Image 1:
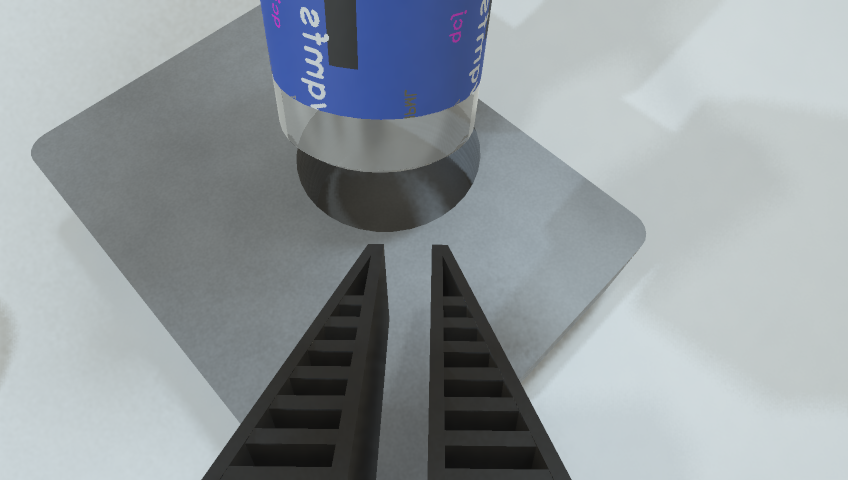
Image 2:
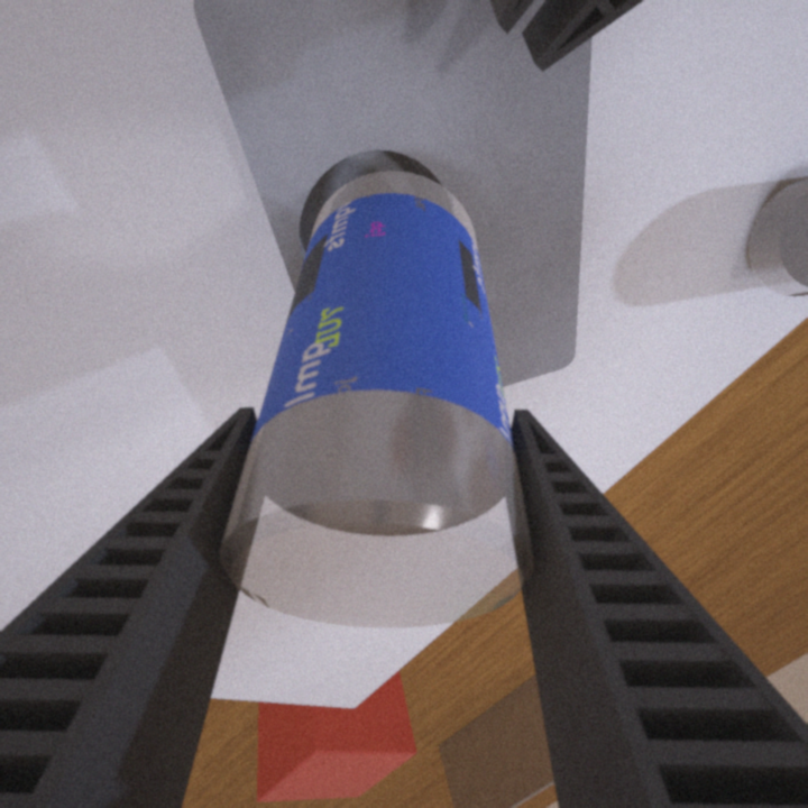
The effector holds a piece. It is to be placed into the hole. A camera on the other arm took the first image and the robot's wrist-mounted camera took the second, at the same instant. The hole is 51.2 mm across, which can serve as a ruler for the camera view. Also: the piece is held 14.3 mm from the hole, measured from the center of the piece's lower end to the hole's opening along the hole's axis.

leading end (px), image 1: (378, 119)
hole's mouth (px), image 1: (388, 150)
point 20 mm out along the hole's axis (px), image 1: (382, 101)
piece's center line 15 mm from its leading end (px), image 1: (378, 63)
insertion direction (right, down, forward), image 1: [0.00, 0.45, 0.89]
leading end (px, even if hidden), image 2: (394, 252)
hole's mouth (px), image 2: (379, 240)
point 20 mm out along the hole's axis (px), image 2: (393, 259)
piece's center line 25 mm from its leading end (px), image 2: (391, 303)
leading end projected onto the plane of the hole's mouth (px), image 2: (384, 239)
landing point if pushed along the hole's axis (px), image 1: (383, 153)

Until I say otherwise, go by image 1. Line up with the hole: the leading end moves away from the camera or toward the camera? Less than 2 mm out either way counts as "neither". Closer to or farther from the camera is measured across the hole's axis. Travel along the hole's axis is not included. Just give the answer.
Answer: neither

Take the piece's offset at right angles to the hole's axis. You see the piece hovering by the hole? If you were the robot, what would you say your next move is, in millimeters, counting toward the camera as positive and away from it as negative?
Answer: -0.7 mm

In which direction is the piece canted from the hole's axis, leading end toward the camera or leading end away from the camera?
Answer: toward

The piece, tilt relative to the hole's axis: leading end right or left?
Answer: left

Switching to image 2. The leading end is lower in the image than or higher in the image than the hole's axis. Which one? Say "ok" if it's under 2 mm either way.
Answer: ok
